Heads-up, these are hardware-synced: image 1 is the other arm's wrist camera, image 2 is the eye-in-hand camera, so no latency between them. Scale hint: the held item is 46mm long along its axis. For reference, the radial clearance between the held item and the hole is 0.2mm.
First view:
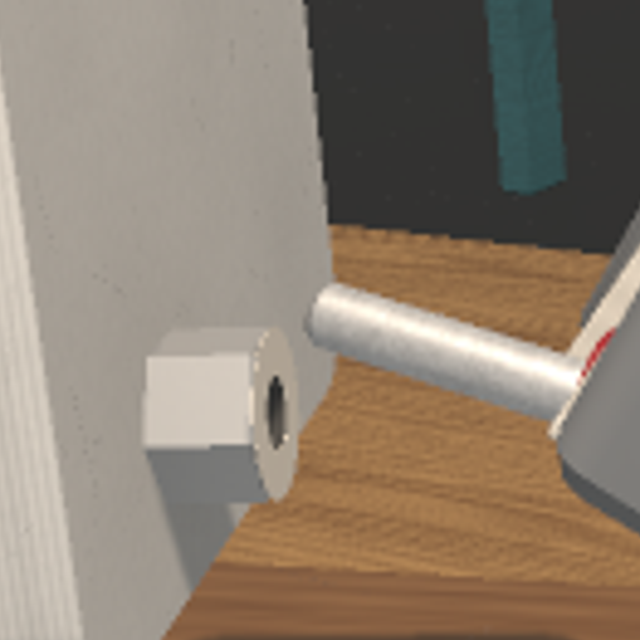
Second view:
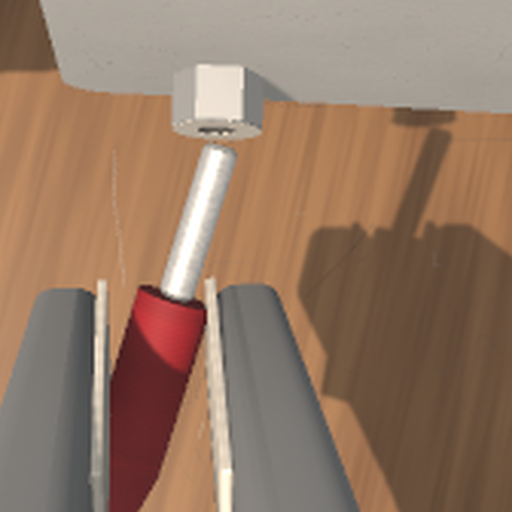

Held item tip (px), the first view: x=317, y=312
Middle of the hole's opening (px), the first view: x=276, y=413
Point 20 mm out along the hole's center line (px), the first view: x=607, y=403
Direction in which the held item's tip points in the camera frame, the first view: [-0.92, -0.28, 0.26]
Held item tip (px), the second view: x=222, y=145
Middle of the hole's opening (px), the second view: x=216, y=130
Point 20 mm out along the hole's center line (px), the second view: x=209, y=301
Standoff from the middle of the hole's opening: 3.0 mm
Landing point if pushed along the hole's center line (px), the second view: x=223, y=119
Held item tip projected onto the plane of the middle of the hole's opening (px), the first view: x=266, y=313

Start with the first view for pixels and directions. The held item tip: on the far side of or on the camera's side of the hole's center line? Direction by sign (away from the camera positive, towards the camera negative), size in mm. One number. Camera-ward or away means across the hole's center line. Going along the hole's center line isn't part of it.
-1.4

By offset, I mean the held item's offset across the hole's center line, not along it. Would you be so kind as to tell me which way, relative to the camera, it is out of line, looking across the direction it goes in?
Toward the camera

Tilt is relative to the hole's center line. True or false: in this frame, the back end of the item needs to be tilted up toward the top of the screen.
True

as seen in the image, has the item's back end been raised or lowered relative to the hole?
it's been lowered.

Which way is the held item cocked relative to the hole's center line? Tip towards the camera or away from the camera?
Away

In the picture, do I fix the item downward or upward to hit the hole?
Fix it downward in the picture.

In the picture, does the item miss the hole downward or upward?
It misses upward in the picture.
